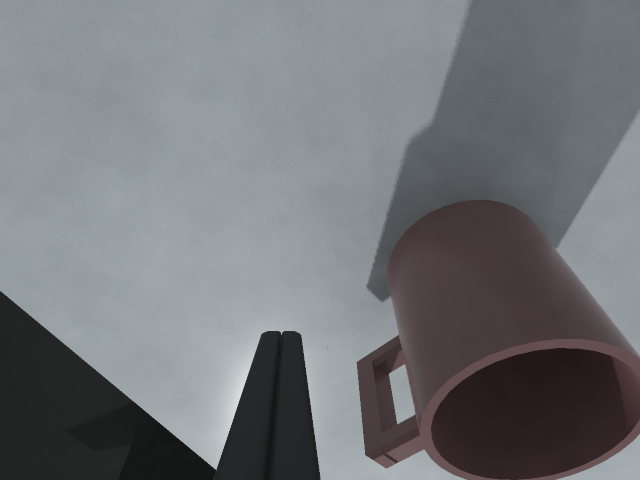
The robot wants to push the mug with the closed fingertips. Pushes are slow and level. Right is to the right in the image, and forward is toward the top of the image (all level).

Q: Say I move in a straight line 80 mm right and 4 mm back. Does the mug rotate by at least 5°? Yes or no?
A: Yes

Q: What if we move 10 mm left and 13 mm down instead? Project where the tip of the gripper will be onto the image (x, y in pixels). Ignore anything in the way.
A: (254, 307)

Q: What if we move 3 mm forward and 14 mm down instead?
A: (284, 299)

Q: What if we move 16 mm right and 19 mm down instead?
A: (331, 294)

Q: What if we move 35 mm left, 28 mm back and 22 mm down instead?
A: (196, 347)

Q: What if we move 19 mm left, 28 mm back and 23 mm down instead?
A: (238, 346)

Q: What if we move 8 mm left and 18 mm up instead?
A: (247, 383)
